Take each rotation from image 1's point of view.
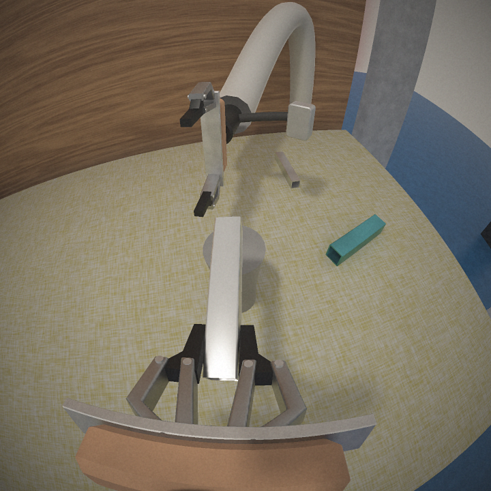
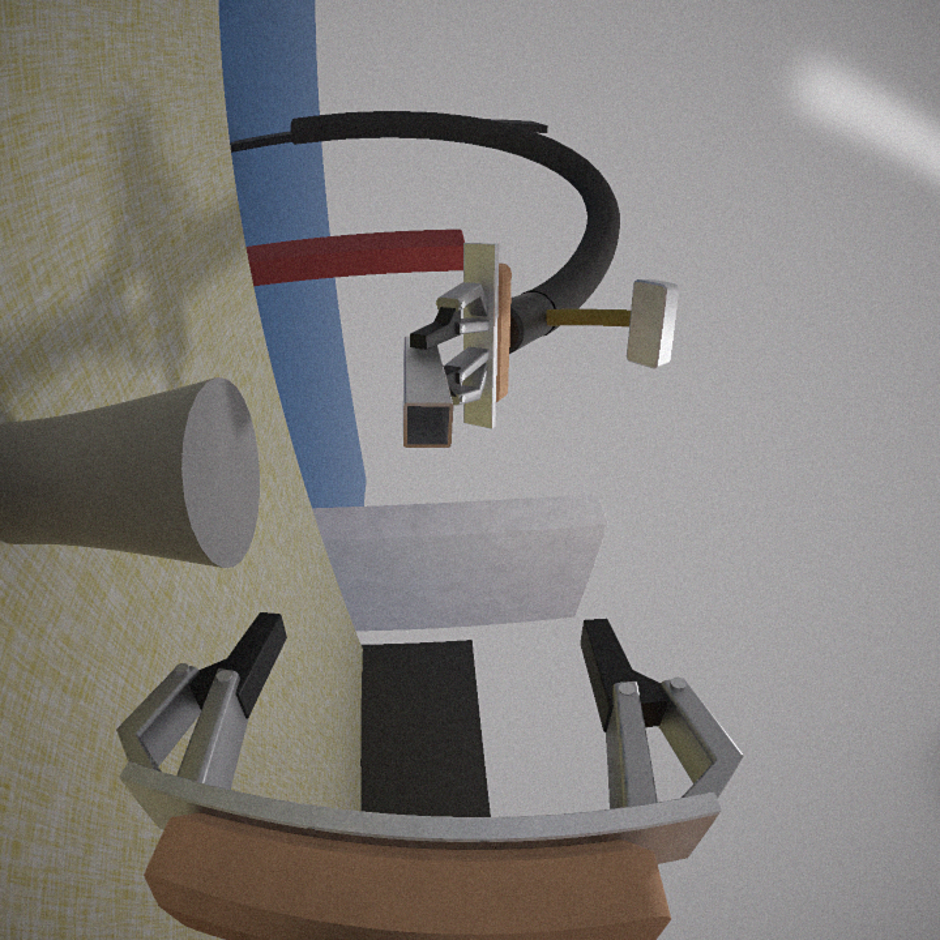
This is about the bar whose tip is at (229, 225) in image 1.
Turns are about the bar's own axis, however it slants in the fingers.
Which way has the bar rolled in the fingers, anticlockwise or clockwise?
anticlockwise
